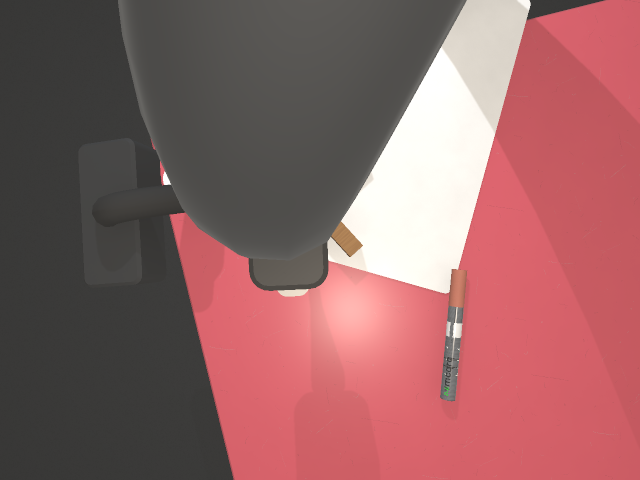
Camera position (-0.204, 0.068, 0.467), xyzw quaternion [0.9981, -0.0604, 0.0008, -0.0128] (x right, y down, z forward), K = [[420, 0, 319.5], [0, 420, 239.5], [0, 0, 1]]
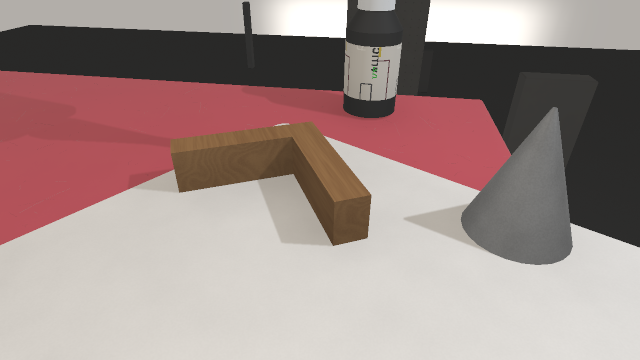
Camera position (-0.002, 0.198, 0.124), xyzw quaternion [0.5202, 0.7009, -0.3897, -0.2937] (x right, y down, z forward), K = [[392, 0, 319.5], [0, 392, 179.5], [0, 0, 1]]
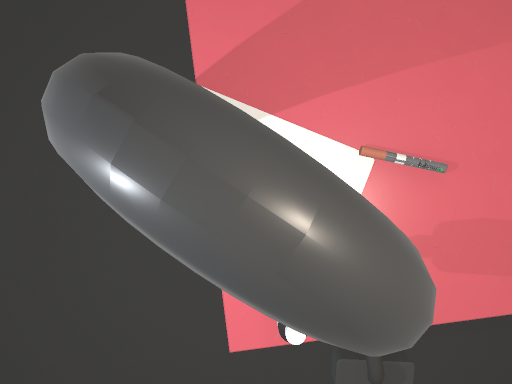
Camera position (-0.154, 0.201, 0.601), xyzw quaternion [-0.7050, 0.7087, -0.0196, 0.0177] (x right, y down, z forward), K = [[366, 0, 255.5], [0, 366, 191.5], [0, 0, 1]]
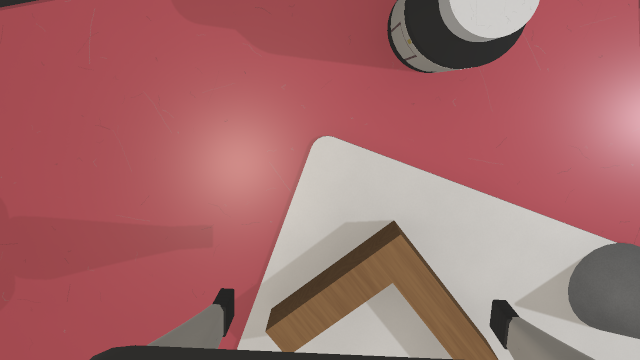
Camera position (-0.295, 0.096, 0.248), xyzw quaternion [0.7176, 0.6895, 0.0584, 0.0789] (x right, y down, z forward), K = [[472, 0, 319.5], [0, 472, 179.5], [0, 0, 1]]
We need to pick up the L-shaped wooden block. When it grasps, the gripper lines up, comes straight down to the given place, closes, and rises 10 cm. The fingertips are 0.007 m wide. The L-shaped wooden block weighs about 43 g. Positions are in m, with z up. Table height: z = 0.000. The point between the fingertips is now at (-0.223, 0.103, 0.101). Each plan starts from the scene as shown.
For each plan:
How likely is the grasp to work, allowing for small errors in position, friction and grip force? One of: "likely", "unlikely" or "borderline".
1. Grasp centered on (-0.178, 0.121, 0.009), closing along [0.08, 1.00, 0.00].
unlikely
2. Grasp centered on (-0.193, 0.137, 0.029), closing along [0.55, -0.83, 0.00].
unlikely
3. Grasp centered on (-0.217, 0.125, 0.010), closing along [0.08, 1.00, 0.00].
unlikely
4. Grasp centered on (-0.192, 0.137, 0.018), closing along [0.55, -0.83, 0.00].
likely
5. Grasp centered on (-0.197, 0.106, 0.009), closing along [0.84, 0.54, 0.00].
likely
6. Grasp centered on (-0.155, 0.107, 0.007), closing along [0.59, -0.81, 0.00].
unlikely
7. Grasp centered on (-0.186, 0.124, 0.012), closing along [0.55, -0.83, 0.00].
likely
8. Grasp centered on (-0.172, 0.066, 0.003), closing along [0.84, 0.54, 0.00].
likely
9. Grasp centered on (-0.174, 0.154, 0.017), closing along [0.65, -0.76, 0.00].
likely
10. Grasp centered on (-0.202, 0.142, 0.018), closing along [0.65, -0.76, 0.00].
likely
